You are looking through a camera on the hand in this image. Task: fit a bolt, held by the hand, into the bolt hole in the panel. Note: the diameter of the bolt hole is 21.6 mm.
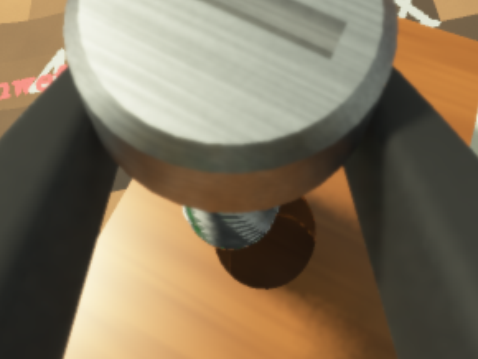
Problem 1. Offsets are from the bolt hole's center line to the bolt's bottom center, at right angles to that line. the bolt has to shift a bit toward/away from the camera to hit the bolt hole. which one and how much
toward, 5.0 mm
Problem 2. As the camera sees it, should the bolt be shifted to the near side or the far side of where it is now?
the near side
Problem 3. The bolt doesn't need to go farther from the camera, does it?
No, it doesn't.
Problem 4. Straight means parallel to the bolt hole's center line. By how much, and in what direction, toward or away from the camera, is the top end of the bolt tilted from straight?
5° toward the camera
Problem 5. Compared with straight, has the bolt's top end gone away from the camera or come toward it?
Toward
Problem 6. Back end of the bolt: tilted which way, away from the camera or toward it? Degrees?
Toward the camera, 5°
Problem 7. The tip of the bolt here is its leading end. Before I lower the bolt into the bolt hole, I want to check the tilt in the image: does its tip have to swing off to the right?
Yes
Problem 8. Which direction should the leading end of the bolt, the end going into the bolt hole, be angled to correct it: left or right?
right
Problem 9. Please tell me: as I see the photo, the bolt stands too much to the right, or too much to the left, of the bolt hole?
Too much to the left
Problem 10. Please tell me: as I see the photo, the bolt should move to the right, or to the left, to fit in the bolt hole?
To the right
